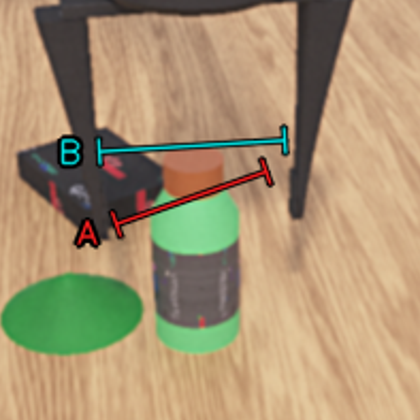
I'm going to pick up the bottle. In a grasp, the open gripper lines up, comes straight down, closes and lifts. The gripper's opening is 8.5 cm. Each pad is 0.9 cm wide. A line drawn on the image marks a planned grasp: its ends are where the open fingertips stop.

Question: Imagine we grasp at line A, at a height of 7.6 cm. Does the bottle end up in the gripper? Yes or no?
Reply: Yes
